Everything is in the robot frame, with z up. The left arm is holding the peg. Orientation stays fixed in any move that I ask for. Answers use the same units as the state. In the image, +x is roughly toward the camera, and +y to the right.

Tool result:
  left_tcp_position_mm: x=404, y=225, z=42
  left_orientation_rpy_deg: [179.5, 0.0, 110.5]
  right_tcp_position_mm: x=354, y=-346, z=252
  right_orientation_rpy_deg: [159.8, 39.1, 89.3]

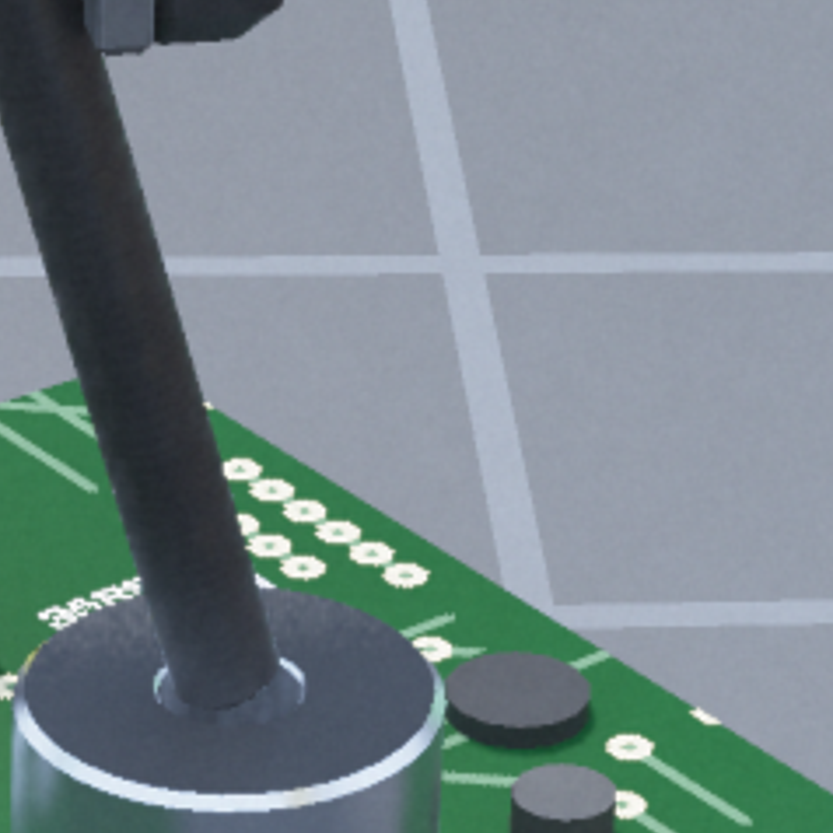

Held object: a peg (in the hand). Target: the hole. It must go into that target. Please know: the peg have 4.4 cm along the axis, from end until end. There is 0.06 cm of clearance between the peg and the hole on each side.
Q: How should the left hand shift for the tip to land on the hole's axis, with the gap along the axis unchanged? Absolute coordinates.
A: x=403, y=225, z=42
